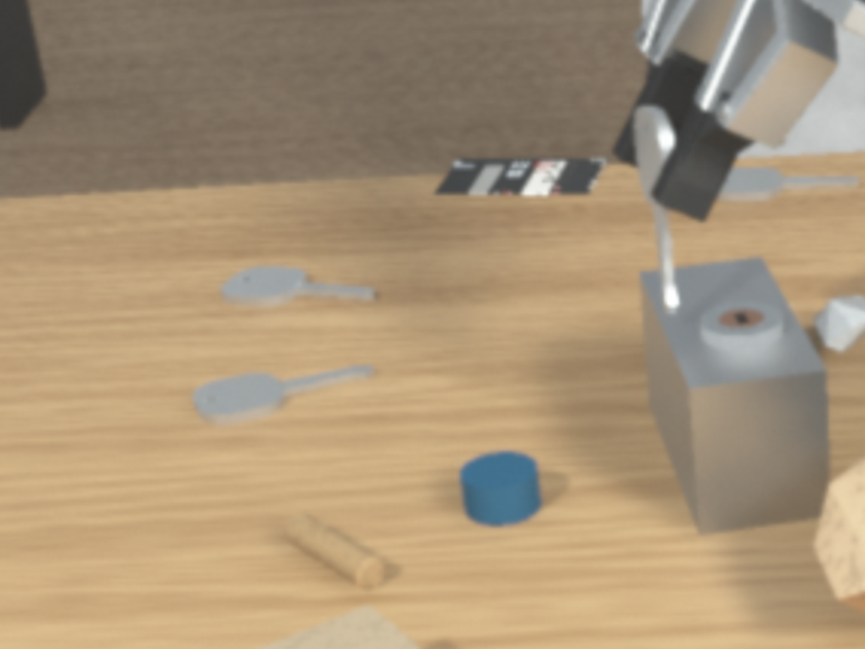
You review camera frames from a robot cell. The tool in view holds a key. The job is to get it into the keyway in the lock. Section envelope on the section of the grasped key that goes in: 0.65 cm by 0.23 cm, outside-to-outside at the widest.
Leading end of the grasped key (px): (670,313)
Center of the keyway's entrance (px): (741,318)
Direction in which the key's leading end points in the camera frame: [0.09, 0.94, 0.33]
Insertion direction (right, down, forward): [0.05, 0.88, 0.48]
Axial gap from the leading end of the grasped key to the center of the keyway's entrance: 1.5 mm
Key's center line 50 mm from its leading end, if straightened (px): (658,135)
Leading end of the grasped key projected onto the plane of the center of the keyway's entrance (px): (671,318)
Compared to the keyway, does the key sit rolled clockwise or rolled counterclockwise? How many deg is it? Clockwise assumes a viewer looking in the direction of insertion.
Hard to tell from this view: somewhere between 29° clockwise and 30° counterclockwise. I'd look again from closer, or from another side.
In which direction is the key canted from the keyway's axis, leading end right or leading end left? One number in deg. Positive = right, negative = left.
2
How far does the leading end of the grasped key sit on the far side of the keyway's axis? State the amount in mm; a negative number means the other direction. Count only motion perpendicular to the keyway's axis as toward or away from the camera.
3.1
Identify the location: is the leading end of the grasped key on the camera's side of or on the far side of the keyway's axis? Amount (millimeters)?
Far side, 3.1 mm
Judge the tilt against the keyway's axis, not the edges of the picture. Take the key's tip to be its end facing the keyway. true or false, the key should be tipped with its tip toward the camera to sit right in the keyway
false
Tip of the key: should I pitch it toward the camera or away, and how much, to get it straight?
Away, 9°
